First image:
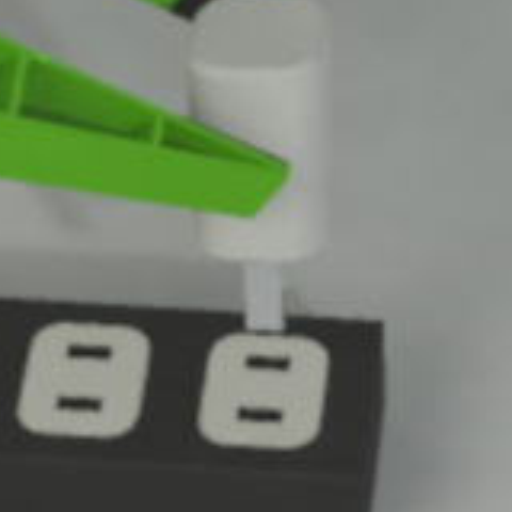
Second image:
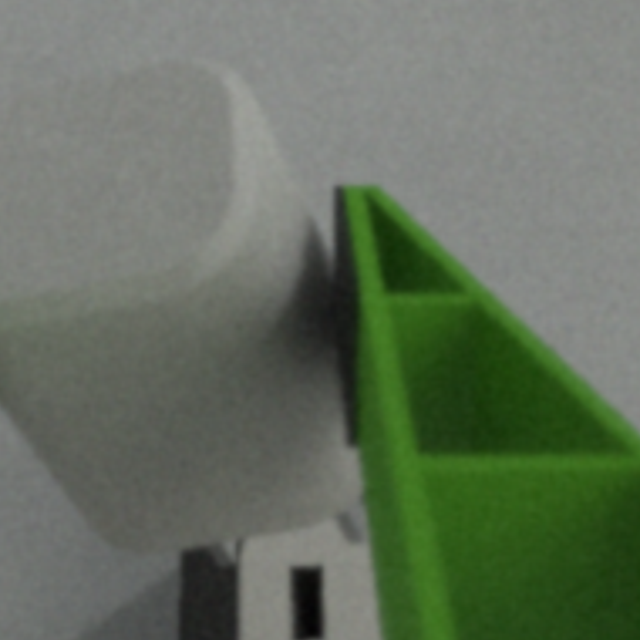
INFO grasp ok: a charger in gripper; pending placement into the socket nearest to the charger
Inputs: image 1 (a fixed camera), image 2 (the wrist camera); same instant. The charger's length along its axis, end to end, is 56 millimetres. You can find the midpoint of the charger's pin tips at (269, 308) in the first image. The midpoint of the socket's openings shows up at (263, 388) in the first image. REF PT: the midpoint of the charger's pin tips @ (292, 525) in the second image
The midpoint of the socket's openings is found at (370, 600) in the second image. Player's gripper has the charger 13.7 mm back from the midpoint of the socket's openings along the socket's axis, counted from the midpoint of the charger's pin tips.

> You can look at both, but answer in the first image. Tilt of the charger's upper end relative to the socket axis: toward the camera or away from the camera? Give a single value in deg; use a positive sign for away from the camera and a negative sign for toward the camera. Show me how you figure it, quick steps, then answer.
If it were straight, the charger would be seen about 44° from end-on
It's seen about 56° from end-on
Its upper end leans 56 - 44 = 12° away from the camera, so its tip points toward the camera
So: +12

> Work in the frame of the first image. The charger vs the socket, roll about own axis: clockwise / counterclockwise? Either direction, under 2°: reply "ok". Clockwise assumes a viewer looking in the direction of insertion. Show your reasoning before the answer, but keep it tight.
Across its tip, its midline runs from (251, 308) to (287, 309)
Matched to the socket, that would run from (251, 308) to (287, 309)
So it's rolled about 0°
So: ok

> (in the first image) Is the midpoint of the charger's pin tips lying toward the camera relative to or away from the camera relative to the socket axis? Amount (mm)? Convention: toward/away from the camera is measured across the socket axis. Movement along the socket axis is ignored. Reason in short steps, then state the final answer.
The first image: tip at (269, 308), socket at (263, 388)
The second image: tip at (292, 525), socket at (370, 600)
Let g be the gap along the axis, d the offset away from the first image's camera, and s the offset to the right in the first image
s ≈ 1.6 mm
In the first image it looks 14.1 mm out along the axis: 0.68 g + 0.73 d = 14.1
In the second image it looks -6.6 mm across the axis (right is positive): -1.0 d - 0.08 s = -6.6
Solving: g = 13.8 mm, d = 6.5 mm
So: away, 6.5 mm

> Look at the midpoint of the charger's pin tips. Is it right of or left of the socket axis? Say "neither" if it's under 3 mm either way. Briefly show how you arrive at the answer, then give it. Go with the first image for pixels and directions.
Tip at (269, 308), socket at (263, 388)
Gap along the axis ≈ 13.7 mm
Pushed straight in, it lands at (271, 362)
Its miss has a component of 9.2 px right
Scale that way ≈ 5.61 px/mm
Offset = 9.2 / 5.61 = 1.6 mm
So: neither
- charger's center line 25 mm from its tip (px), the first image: (264, 188)
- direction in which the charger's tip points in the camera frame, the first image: [0.00, 0.81, 0.58]
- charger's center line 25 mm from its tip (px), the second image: (208, 389)
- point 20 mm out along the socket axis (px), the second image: (357, 493)
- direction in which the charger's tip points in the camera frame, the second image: [0.32, 0.69, 0.65]
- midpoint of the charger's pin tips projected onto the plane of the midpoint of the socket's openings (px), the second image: (304, 596)

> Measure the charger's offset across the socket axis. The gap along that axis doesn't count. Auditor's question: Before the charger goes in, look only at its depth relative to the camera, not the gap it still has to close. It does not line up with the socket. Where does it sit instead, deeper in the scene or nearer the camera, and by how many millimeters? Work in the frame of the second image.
Deeper in the scene, 1.4 mm

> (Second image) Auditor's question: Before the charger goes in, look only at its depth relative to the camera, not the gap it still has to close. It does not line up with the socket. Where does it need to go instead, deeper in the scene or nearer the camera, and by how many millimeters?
Nearer the camera, 1.4 mm
